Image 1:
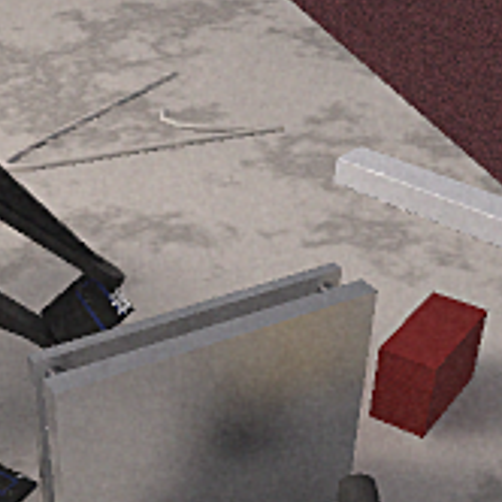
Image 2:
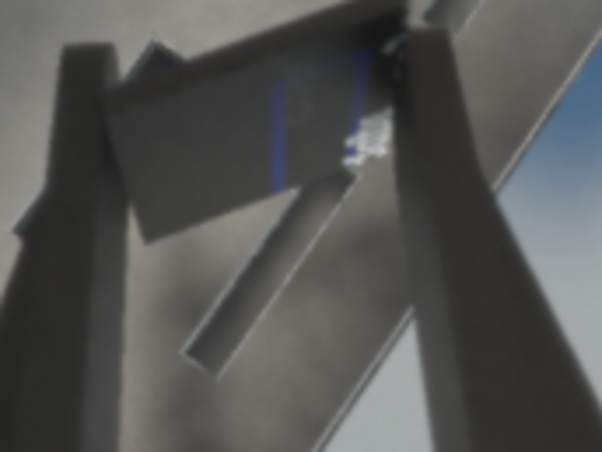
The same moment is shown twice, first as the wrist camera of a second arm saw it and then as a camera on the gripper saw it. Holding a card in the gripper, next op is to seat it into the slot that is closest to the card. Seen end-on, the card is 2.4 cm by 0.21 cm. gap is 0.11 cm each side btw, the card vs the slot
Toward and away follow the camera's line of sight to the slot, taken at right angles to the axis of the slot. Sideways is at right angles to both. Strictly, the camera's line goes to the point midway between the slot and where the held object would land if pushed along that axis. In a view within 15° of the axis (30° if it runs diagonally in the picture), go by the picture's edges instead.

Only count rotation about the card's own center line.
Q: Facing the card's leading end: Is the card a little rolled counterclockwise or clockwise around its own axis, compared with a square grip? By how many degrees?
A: 19° clockwise
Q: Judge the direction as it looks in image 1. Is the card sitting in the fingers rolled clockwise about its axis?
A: Yes
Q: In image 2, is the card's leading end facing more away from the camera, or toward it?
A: Away
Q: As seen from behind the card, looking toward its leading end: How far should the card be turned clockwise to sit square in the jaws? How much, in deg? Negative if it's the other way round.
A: 19
